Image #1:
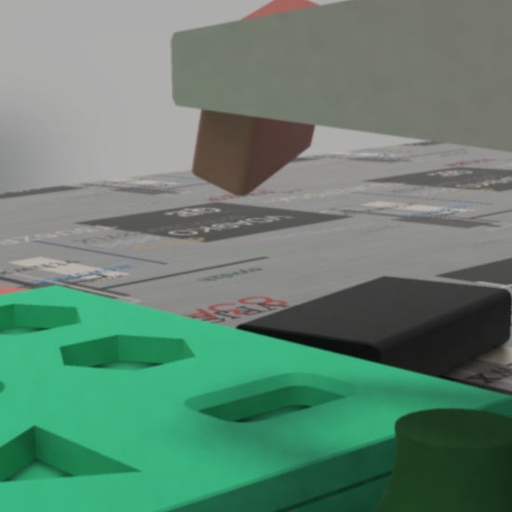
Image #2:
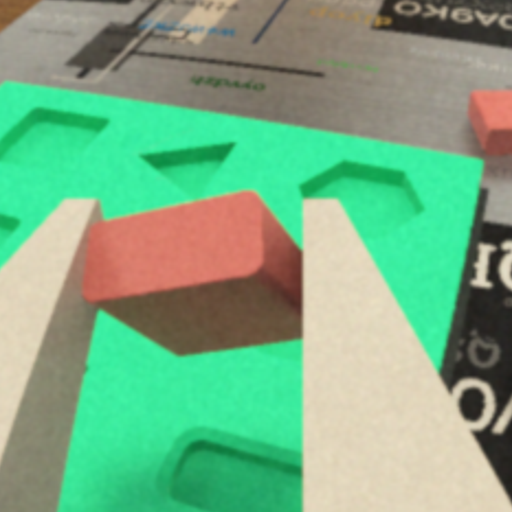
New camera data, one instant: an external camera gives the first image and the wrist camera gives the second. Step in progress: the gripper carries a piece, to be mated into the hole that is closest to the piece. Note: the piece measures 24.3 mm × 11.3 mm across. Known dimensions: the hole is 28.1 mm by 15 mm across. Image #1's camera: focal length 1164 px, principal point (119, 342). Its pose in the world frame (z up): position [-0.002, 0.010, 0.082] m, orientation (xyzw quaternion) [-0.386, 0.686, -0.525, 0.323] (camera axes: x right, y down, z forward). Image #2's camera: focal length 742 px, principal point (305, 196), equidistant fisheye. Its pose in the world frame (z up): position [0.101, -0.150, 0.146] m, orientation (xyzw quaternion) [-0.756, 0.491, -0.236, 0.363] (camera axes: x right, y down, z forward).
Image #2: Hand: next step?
Swing the piece's top 21° to the right and 21° away from the viewer, pivoting on its lower end. Twist it 17° clockwise, as seen from its top. Shift the piece 3 mm to the left and 5 mm toward the viewer. Then slide it straight in.
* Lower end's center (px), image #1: (252, 157)
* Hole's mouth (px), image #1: (273, 395)
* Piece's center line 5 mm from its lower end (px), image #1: (257, 133)
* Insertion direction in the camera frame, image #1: [0.04, 0.97, 0.24]
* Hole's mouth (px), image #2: (243, 480)
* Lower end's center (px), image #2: (243, 312)
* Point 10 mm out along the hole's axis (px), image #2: (239, 453)
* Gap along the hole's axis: 42 mm
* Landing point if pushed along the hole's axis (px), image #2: (257, 458)
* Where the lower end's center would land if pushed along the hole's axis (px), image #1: (255, 388)
